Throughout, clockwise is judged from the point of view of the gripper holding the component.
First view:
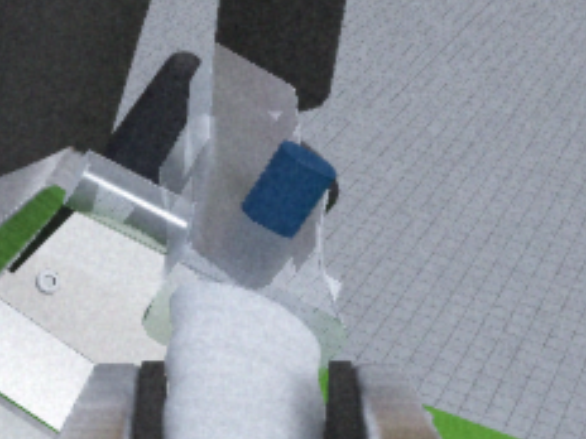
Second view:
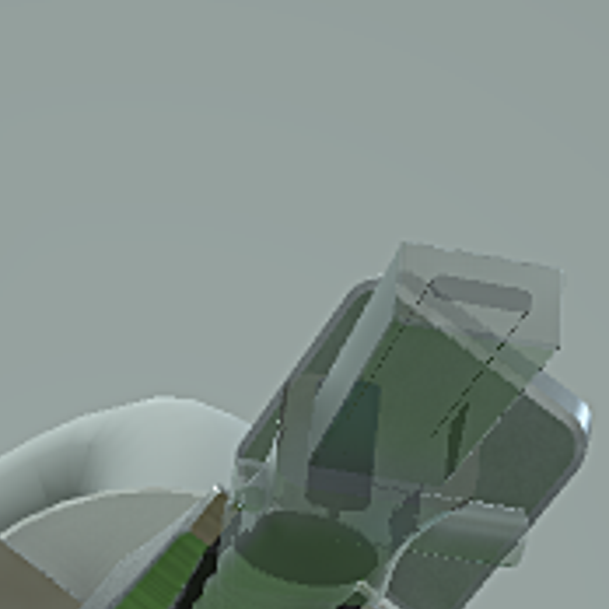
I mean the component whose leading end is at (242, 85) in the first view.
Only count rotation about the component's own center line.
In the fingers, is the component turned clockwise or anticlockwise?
Clockwise
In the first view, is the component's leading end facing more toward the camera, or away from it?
Away
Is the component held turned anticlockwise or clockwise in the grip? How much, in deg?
Clockwise, 30.3°
